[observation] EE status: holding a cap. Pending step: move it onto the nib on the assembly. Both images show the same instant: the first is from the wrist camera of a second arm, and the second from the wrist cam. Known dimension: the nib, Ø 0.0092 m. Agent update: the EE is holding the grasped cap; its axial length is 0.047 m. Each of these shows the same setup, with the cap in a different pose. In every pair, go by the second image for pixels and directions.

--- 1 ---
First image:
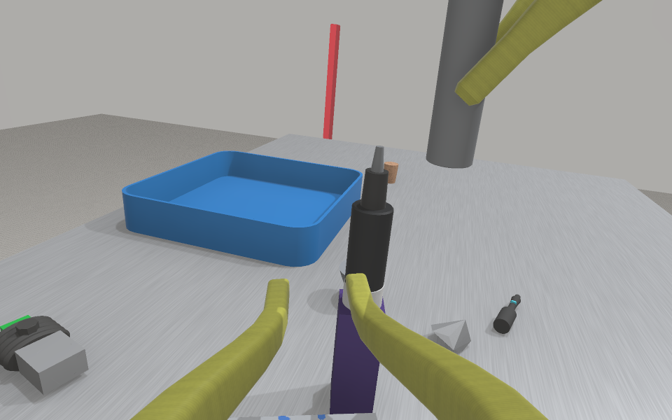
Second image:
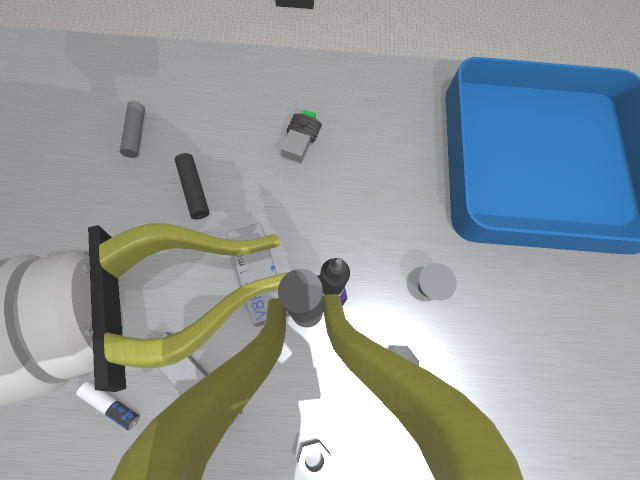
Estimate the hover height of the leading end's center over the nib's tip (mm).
1 mm

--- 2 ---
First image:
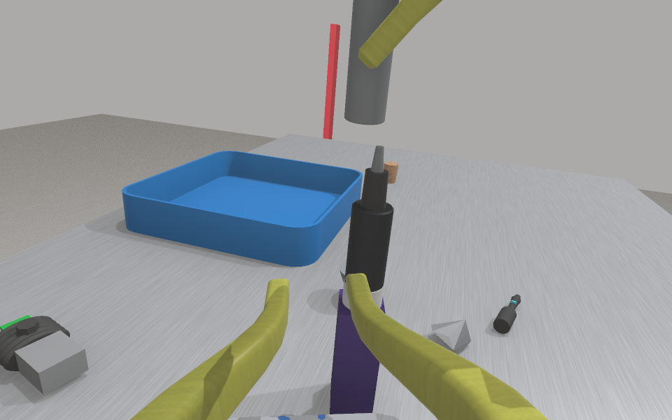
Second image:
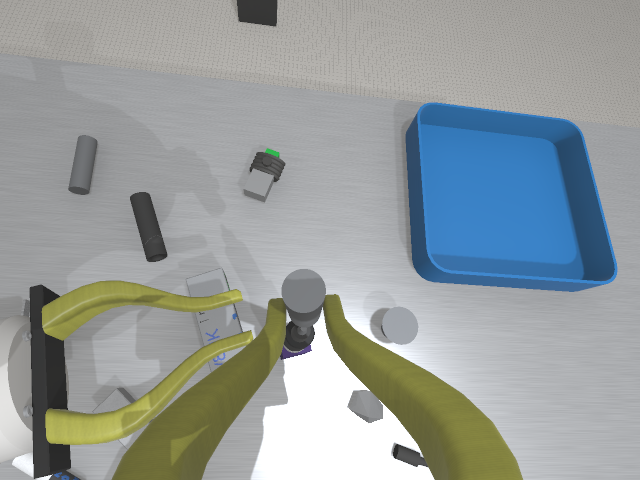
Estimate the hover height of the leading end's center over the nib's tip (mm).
9 mm

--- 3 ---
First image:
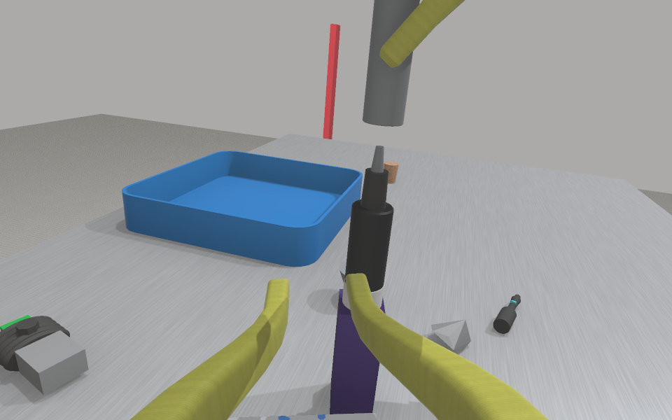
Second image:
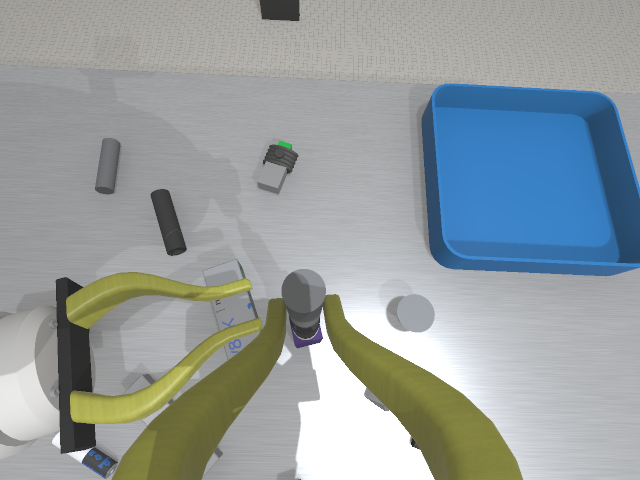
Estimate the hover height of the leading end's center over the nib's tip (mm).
8 mm

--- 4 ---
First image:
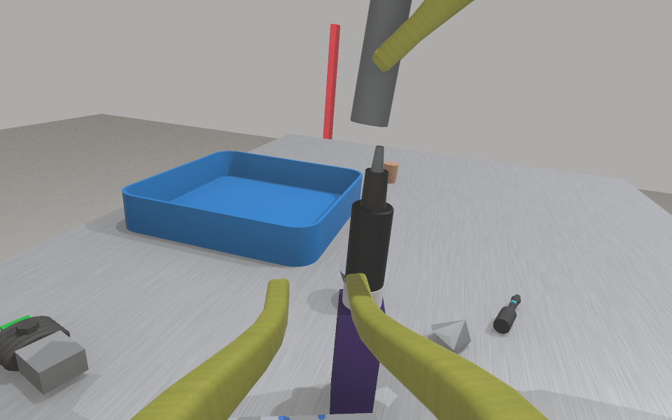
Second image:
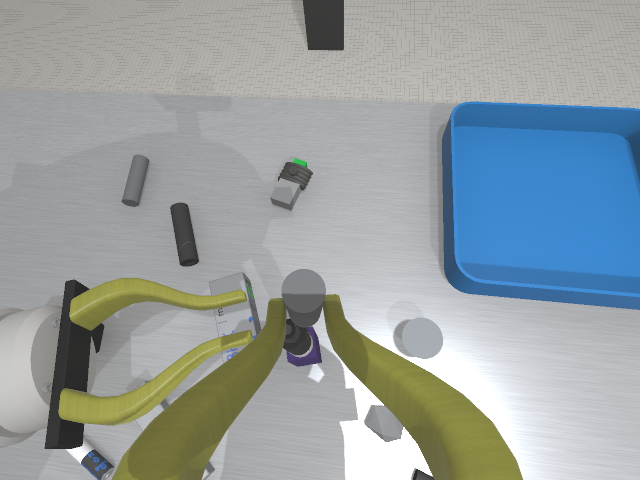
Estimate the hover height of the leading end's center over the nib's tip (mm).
6 mm

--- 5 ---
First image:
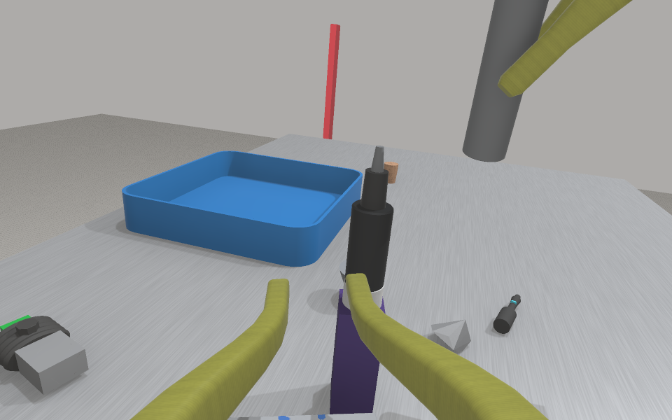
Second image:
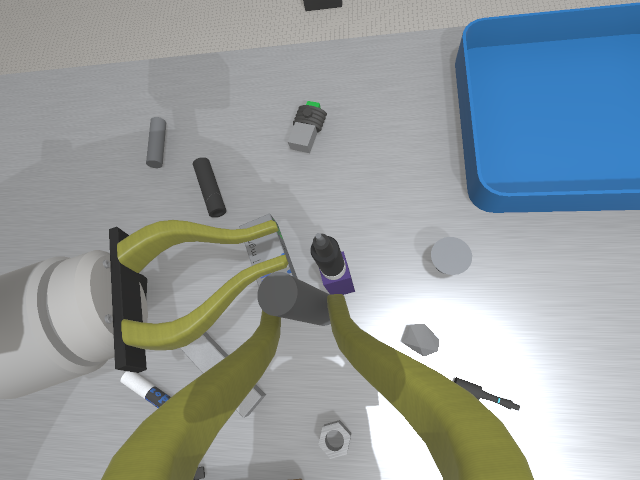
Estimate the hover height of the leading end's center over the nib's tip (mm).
2 mm
